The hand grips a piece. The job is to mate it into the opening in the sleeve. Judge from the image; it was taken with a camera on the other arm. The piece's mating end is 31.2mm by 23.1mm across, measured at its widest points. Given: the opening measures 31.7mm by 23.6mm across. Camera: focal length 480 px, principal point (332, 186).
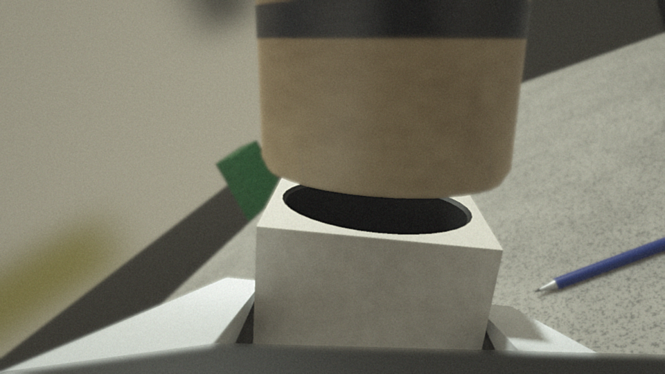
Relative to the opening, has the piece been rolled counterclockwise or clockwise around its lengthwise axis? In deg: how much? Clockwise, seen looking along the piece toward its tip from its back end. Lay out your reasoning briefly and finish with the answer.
Across its tip, its midline runs from (277, 157) to (500, 182)
Matched to the opening, that would run from (264, 166) to (496, 170)
So it's rolled about 20° clockwise
Final answer: 20 degrees clockwise

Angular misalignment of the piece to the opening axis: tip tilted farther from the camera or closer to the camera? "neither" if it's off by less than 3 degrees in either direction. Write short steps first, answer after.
If it were straight, the piece would be seen about 73° from end-on
It's seen about 75° from end-on
Its back end leans 75 - 73 = 2° farther from the camera, so its tip points closer to the camera
Final answer: neither

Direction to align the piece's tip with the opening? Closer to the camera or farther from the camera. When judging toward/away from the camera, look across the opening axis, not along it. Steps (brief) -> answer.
Tip at (378, 168), opening at (376, 203)
Gap along the axis ≈ 12.5 mm
Pushed straight in, it lands at (368, 256)
Its miss has a component of 53.1 px closer to the camera
Scale that way ≈ 2.6 px/mm
Offset = 53.1 / 2.6 = 20.4 mm
Final answer: farther

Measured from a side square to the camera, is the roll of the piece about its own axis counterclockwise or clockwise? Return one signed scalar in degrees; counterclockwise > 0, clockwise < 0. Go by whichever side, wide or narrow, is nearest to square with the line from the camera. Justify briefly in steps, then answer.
Across its tip, its midline runs from (277, 157) to (500, 182)
Square to the camera, that would run from (265, 165) to (498, 172)
So it's rolled about 18° clockwise
Final answer: -18

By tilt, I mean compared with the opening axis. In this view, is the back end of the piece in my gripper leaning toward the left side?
Yes

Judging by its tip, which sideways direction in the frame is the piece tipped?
Right
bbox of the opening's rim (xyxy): [286, 180, 468, 232]
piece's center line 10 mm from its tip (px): (381, 88)
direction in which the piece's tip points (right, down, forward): [0.00, 0.96, 0.30]
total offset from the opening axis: 20.4 mm
